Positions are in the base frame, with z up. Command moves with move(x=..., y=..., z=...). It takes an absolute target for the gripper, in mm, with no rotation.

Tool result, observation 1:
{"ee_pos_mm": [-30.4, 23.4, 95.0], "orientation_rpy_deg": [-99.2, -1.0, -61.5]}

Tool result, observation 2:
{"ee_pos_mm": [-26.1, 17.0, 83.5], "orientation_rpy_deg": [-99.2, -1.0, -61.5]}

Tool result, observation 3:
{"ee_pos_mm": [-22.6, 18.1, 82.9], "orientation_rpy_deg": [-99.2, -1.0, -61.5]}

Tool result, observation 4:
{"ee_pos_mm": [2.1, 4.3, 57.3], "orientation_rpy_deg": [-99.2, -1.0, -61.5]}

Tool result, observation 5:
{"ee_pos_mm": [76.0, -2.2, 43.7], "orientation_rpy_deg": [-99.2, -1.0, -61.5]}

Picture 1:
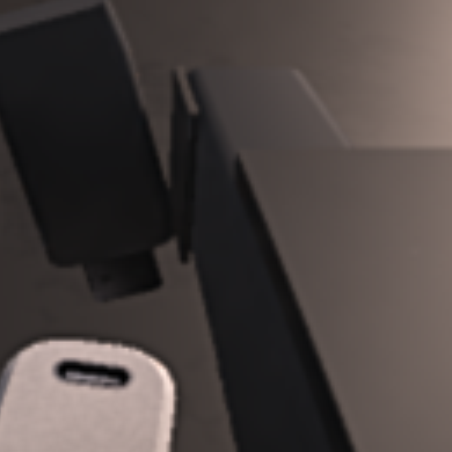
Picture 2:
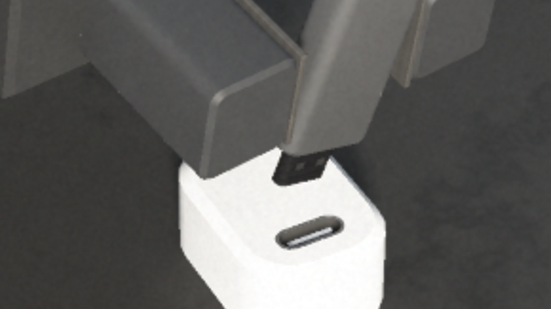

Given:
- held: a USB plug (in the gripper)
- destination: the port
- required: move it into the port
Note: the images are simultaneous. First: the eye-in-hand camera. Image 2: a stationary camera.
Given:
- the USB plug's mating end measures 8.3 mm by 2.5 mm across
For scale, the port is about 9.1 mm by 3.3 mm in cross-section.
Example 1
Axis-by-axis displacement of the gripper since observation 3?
[98.6, -20.3, -39.2]

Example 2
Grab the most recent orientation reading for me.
[-99.2, -1.0, -61.5]

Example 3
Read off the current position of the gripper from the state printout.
[76.0, -2.2, 43.7]

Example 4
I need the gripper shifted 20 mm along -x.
move(x=56.0, y=-2.2, z=43.7)
